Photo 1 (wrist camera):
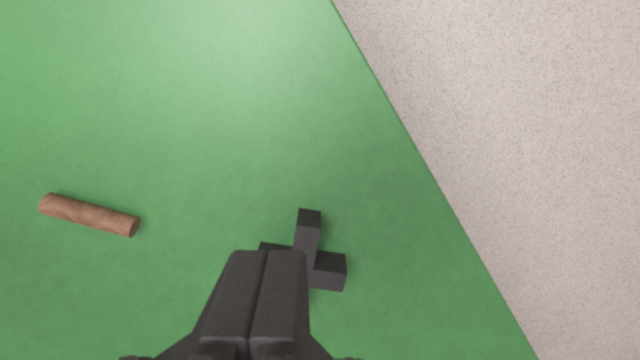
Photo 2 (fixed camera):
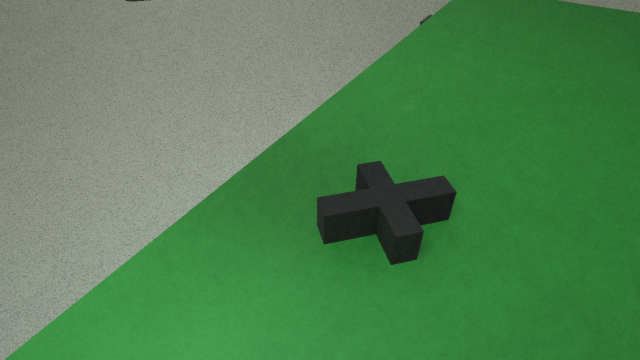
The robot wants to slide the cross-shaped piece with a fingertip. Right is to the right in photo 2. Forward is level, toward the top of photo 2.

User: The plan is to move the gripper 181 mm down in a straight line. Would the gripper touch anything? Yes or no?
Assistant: No
